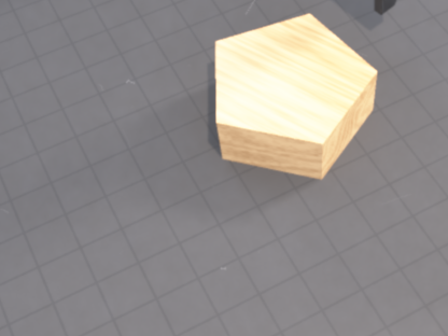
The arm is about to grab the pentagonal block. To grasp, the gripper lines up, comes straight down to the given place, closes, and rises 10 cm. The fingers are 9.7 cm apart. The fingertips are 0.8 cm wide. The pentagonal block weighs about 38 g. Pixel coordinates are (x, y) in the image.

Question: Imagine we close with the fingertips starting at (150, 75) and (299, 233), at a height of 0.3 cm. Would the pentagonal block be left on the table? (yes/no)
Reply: yes
